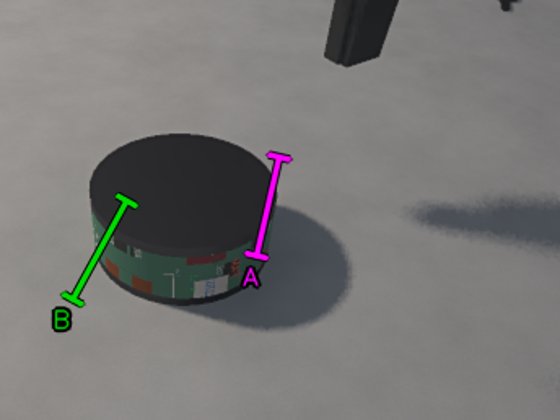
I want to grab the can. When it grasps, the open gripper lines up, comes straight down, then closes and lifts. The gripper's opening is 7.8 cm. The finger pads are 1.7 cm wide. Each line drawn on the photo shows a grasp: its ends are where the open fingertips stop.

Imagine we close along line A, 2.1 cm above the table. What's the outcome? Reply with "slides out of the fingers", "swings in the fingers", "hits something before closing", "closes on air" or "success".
hits something before closing
